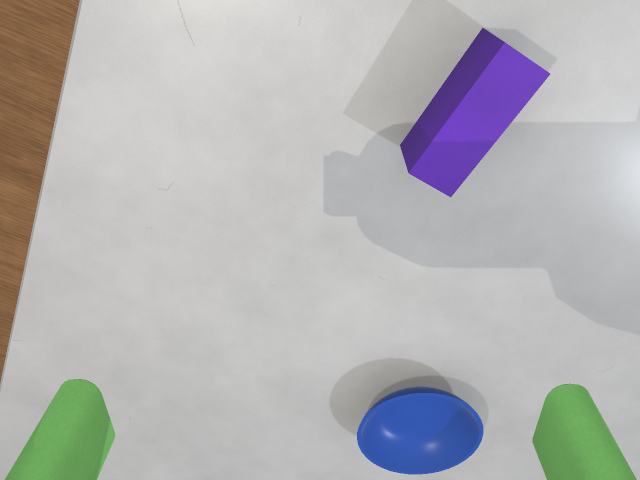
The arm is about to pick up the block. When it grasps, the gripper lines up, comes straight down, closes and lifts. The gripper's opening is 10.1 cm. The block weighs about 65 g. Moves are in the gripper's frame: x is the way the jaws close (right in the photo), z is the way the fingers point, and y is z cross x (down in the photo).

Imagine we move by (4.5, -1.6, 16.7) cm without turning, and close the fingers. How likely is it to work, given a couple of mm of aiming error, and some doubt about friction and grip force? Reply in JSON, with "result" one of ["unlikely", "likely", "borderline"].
{"result": "likely"}
